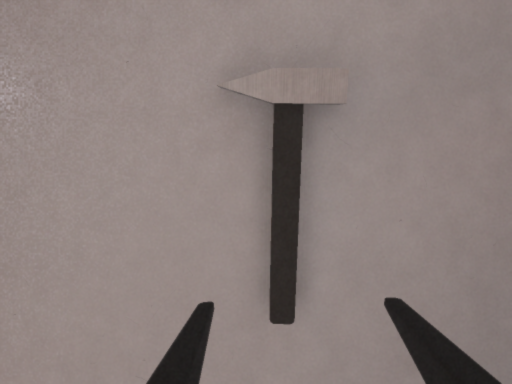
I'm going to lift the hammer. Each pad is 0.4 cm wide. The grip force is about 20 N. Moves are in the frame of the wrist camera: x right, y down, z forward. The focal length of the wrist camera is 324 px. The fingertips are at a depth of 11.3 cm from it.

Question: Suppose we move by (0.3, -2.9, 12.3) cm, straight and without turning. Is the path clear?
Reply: Yes

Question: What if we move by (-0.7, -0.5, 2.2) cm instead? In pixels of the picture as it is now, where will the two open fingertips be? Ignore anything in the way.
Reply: (205, 274) and (346, 271)

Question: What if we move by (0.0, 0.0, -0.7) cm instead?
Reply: (211, 313) and (393, 309)

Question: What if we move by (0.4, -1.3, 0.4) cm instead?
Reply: (227, 267) and (391, 263)

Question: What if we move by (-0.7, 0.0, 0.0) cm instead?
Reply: (194, 306) and (363, 302)
